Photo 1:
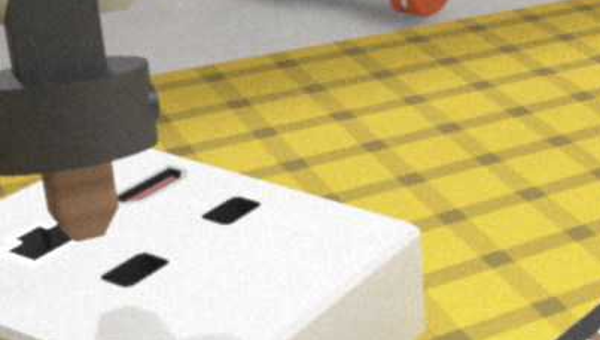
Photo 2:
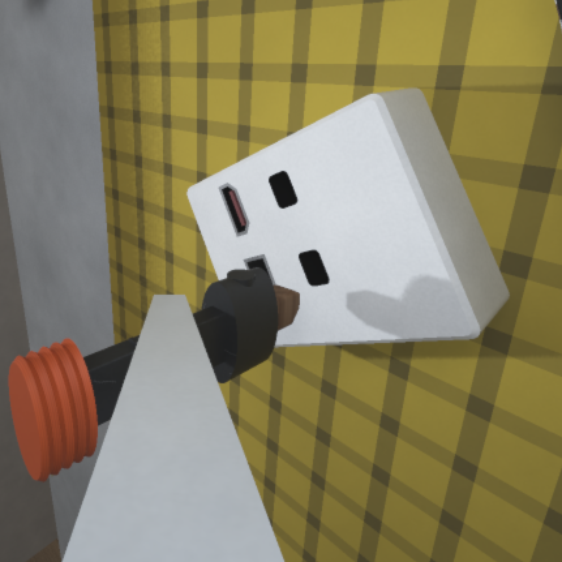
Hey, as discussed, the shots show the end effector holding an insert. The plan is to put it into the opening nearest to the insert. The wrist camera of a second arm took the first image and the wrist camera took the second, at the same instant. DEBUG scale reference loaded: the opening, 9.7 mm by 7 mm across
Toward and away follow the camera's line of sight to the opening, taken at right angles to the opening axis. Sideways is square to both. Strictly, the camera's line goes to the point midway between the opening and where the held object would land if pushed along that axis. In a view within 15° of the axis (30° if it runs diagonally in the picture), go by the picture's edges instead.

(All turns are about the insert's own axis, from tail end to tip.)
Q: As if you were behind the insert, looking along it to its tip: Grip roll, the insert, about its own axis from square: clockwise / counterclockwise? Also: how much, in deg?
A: 0°

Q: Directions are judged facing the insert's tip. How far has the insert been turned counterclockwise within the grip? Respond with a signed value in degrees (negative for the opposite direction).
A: 0
